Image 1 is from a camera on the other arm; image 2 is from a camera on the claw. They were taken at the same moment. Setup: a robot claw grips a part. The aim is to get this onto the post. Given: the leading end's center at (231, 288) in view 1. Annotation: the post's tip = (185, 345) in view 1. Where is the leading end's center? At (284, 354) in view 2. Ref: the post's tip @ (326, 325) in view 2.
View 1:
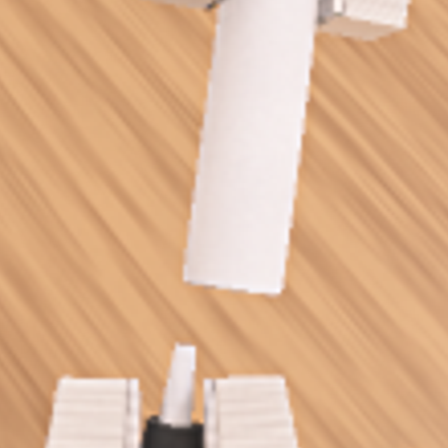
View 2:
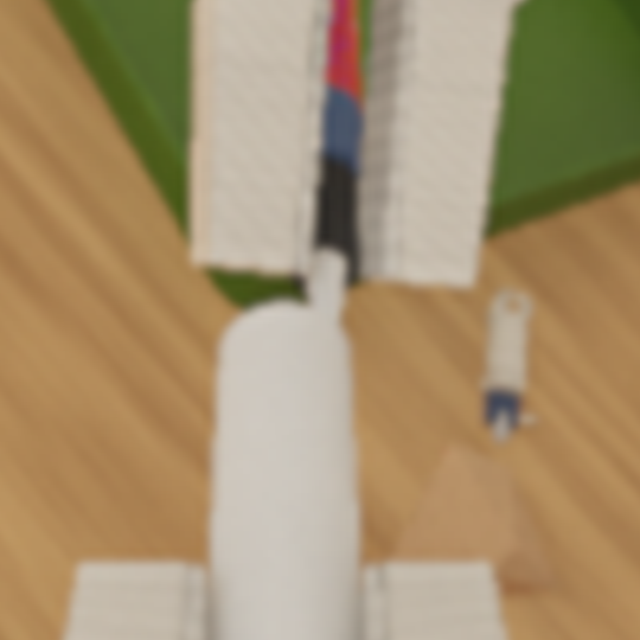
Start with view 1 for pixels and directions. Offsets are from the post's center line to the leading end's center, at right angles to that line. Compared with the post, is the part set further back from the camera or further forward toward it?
Further forward
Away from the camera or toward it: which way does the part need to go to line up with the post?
away
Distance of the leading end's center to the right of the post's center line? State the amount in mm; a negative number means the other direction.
+4.8
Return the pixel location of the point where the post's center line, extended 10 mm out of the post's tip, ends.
(196, 268)
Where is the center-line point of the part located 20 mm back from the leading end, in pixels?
(252, 131)
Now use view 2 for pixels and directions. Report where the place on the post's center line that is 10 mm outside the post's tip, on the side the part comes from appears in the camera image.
(328, 388)
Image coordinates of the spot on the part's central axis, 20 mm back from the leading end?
(285, 495)
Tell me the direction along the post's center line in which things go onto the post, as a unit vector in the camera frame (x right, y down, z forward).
[-0.02, -0.55, 0.83]
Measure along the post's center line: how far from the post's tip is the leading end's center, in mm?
8.1 mm
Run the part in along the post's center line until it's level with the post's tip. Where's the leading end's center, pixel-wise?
(284, 304)
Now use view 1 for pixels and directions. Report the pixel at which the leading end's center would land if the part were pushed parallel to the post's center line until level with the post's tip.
(223, 351)
